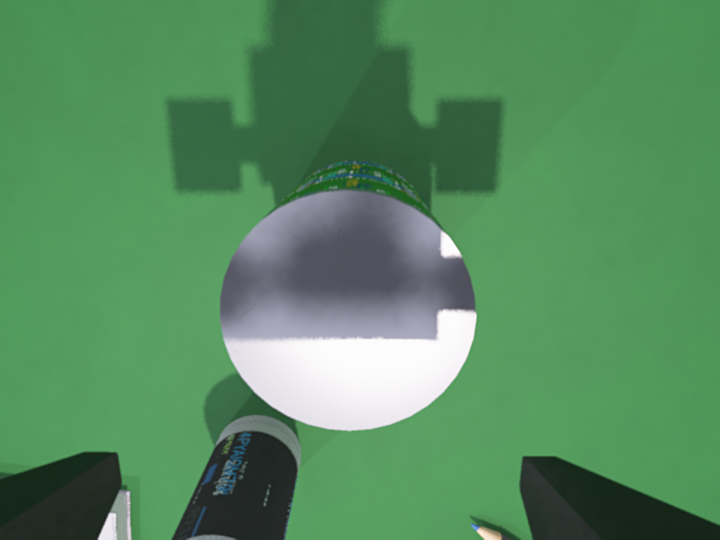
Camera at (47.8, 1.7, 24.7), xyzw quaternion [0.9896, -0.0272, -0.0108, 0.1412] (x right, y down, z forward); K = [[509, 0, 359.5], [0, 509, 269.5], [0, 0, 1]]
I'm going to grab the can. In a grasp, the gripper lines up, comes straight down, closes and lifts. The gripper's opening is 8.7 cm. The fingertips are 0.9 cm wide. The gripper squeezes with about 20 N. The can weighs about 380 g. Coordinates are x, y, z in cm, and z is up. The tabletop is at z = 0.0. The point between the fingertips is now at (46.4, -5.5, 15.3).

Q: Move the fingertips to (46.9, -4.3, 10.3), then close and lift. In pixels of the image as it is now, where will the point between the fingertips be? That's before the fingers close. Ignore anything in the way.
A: (348, 326)

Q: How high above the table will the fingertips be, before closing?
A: 10.3 cm

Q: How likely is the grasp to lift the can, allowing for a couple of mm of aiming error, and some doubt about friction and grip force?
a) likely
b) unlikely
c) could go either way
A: a

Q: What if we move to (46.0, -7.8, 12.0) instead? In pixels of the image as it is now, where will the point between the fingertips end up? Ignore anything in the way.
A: (322, 462)

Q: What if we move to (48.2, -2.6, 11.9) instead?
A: (389, 289)
